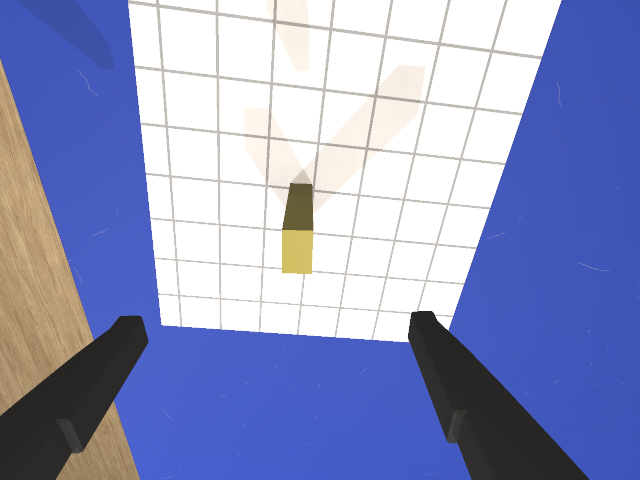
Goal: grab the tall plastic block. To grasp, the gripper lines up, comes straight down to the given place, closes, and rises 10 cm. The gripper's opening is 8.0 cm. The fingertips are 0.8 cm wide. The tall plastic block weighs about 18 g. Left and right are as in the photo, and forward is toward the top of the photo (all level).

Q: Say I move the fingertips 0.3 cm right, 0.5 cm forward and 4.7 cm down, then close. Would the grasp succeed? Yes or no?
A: No

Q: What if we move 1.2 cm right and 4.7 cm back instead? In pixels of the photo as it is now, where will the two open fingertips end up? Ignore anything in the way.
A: (206, 430) and (426, 425)

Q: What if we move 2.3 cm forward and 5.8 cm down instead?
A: (192, 196) and (379, 195)

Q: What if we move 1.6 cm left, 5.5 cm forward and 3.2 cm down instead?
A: (102, 123) and (353, 123)

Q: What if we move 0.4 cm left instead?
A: (134, 329) and (397, 324)

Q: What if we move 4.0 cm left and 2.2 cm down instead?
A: (59, 289) and (283, 286)

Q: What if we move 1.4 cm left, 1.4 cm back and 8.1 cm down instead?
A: (190, 249) and (340, 247)

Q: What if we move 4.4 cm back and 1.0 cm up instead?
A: (161, 453) and (402, 447)

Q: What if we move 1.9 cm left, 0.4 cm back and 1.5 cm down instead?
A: (112, 310) and (343, 307)
